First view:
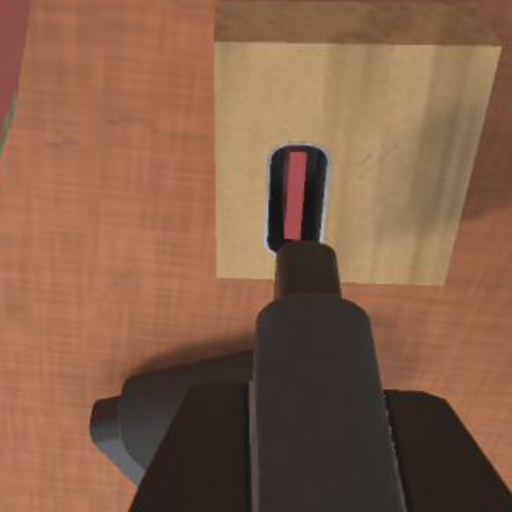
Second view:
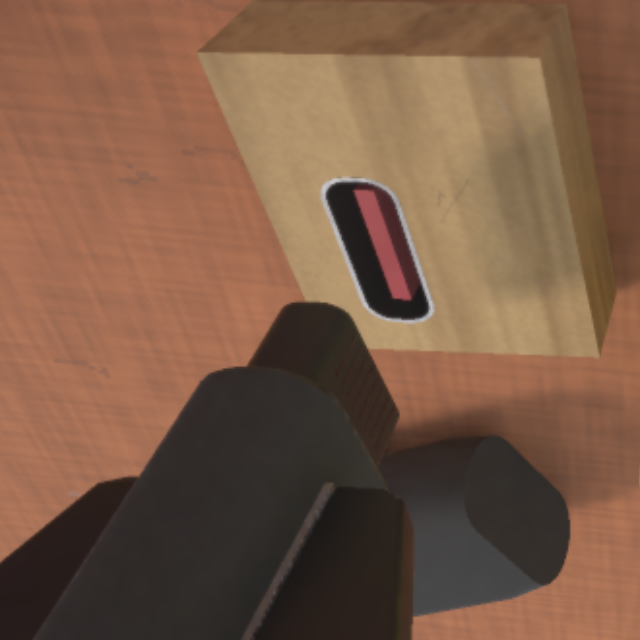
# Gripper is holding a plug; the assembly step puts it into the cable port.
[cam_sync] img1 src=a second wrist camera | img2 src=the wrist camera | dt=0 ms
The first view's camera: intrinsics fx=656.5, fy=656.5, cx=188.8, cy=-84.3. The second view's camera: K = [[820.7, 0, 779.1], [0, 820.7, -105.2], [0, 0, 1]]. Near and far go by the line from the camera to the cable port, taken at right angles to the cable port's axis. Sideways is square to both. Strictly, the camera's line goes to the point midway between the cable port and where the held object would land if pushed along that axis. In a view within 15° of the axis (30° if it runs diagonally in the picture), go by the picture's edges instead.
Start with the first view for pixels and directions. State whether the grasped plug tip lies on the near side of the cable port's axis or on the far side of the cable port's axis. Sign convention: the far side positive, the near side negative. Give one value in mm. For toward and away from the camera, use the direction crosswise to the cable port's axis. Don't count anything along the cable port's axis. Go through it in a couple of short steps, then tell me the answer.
The first view: tip at (302, 291), cable port at (295, 203)
The second view: tip at (344, 364), cable port at (379, 254)
Let g be the gap along the axis, d the offset away from the first view's camera, and s the offset to the right in the first view
s ≈ -0.3 mm
In the first view it looks 9.2 mm out along the axis: 0.78 g + 0.63 d = 9.2
In the second view it looks 2.2 mm across the axis (right is positive): 0.64 d + 0.77 s = 2.2
Solving: g = 8.7 mm, d = 3.8 mm
So: 3.8
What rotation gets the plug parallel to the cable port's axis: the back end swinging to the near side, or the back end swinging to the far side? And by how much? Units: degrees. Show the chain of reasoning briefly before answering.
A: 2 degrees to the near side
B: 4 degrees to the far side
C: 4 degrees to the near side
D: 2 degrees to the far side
If it were straight, the plug would be seen about 57° from end-on
It's seen about 61° from end-on
Its back end leans 61 - 57 = 4° to the far side, so its tip points to the near side
So: C
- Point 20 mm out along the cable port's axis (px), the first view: (314, 380)
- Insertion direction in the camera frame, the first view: [0.06, -0.46, 0.89]
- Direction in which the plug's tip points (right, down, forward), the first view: [0.06, -0.51, 0.86]
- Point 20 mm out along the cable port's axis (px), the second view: (251, 476)
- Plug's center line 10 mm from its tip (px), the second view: (280, 489)
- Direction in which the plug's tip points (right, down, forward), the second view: [0.06, -0.51, 0.86]
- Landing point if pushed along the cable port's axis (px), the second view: (390, 280)
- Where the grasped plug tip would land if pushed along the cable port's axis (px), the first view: (295, 224)
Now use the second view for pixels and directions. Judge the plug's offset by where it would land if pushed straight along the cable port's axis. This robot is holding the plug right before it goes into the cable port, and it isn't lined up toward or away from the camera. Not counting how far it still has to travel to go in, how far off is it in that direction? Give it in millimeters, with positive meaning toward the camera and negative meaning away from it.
-3.2 mm
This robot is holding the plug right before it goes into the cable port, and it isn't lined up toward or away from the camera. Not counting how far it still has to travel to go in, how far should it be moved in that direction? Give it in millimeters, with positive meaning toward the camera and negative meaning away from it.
+3.2 mm
